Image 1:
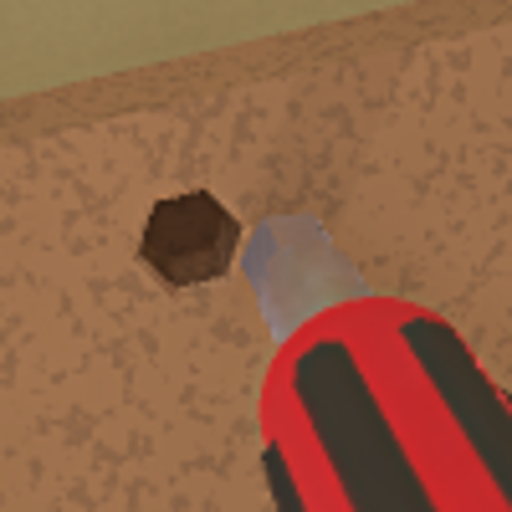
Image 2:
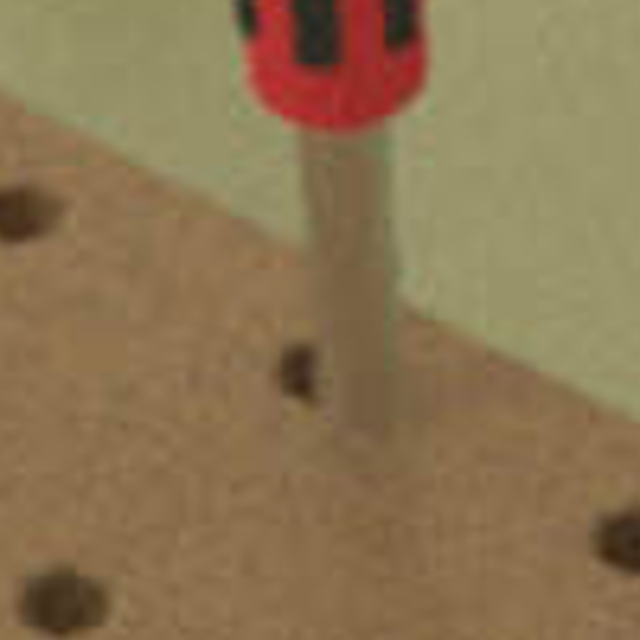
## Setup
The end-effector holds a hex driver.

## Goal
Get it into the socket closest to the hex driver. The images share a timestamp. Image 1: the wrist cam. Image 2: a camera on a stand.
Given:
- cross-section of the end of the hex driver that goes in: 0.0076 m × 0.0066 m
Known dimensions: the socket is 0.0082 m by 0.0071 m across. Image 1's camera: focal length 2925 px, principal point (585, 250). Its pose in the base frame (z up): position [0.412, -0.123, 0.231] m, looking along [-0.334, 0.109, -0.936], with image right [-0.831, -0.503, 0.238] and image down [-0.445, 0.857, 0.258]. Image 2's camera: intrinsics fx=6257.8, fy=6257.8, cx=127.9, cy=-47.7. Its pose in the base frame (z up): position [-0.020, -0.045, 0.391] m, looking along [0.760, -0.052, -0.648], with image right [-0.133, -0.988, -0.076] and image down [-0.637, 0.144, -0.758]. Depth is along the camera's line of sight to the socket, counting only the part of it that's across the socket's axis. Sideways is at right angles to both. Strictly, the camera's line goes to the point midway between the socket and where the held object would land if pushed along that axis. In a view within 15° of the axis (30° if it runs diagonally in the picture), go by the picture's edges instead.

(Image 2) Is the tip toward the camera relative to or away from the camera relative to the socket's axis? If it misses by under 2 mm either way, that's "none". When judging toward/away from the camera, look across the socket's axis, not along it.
Toward

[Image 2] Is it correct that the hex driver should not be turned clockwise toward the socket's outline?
Yes

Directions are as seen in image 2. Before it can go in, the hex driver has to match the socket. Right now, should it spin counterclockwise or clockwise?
counterclockwise

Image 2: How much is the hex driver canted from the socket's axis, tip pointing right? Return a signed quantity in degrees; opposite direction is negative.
0

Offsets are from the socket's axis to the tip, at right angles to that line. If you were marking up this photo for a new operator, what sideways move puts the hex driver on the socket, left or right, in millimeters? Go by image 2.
Left, 3.6 mm

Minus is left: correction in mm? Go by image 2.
-3.6 mm
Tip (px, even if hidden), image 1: (289, 255)
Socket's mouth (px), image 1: (191, 241)
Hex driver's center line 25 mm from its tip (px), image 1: (342, 350)
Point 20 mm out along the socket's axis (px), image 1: (223, 314)
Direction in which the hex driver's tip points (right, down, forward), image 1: [-0.24, -0.26, 0.94]
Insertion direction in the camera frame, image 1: [-0.24, -0.26, 0.94]
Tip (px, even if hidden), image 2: (362, 397)
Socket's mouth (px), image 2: (318, 367)
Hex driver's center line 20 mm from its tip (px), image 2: (350, 224)
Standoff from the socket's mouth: 0.0022 m
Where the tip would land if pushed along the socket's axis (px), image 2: (364, 416)
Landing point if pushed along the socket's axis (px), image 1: (285, 247)
